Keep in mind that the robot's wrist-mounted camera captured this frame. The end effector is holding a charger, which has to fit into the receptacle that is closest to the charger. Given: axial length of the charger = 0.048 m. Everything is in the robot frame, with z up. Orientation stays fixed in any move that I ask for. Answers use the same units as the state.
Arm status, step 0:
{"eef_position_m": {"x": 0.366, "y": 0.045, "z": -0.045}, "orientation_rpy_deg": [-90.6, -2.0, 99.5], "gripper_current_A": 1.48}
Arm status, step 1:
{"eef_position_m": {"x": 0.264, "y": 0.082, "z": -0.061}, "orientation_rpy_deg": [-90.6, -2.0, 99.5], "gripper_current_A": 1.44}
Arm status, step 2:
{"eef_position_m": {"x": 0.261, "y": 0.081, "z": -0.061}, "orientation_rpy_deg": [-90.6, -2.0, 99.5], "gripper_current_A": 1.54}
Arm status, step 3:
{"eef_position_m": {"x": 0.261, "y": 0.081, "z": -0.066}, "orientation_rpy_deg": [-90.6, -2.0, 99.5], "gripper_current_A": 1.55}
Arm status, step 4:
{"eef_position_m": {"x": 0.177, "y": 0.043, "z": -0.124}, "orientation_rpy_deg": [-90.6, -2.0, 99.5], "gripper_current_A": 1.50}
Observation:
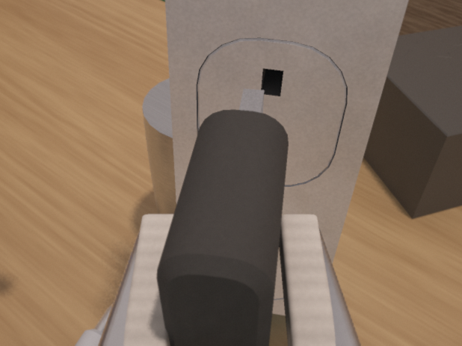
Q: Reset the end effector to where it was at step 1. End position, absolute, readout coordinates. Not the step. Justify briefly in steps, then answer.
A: Now at {"x": 0.177, "y": 0.043, "z": -0.124}
Move by {"x": 0.087, "y": 0.039, "z": 0.063}
x: 0.177 + 0.087 = 0.264
y: 0.043 + 0.039 = 0.082
z: -0.124 + 0.063 = -0.061
So: {"x": 0.264, "y": 0.082, "z": -0.061}
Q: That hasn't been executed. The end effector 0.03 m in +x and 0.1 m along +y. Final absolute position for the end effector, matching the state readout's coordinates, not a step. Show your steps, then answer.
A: Now at {"x": 0.177, "y": 0.043, "z": -0.124}
Move by {"x": 0.030, "y": 0.100, "z": 0.000}
x: 0.177 + 0.030 = 0.207
y: 0.043 + 0.100 = 0.143
z: -0.124 + 0.000 = -0.124
So: {"x": 0.207, "y": 0.143, "z": -0.124}
